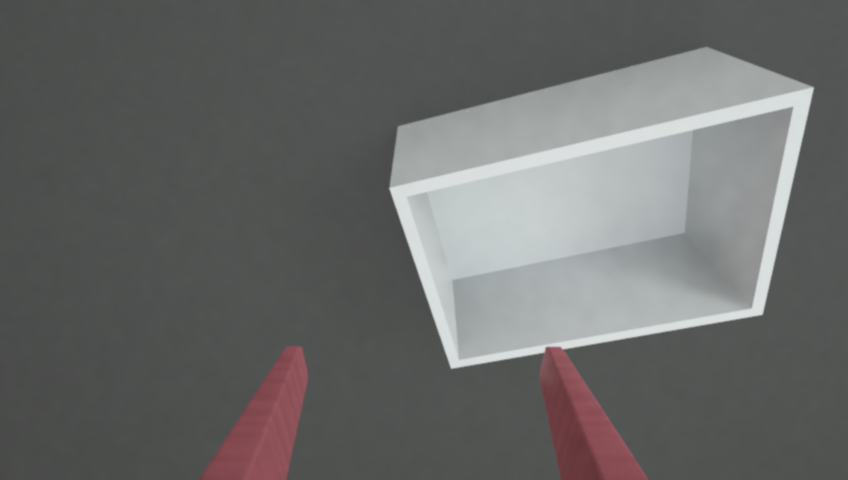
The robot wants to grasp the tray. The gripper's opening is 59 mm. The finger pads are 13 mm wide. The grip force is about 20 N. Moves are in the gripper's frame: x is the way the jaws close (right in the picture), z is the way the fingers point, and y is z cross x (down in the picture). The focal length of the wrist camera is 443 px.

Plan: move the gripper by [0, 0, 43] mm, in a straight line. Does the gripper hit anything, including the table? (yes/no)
no

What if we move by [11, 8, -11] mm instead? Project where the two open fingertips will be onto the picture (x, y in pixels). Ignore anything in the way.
[346, 420] and [595, 420]

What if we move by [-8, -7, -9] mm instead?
[254, 374] and [520, 374]
